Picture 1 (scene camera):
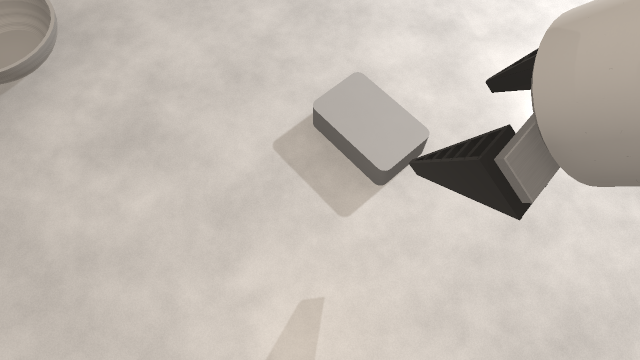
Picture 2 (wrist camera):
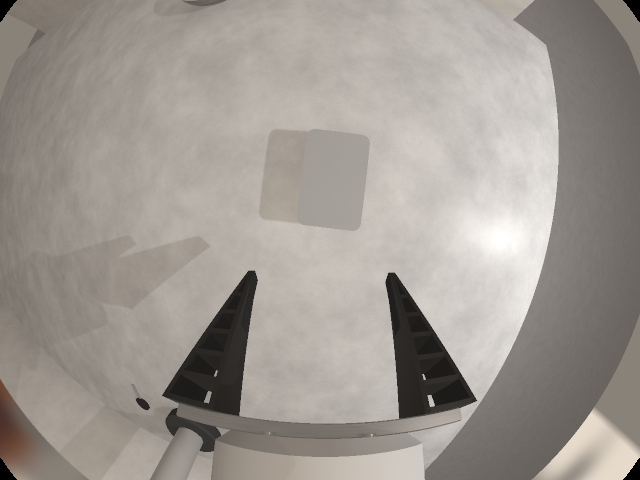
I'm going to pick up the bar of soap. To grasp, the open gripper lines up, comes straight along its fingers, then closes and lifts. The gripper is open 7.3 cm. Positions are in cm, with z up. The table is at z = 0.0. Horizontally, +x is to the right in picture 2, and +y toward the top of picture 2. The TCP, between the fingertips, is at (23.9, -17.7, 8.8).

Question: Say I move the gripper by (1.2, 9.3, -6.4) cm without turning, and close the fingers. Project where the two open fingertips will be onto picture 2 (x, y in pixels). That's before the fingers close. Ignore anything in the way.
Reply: (292, 140) and (381, 143)

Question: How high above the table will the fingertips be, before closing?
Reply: 2.4 cm

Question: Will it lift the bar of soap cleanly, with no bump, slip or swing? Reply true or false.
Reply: true
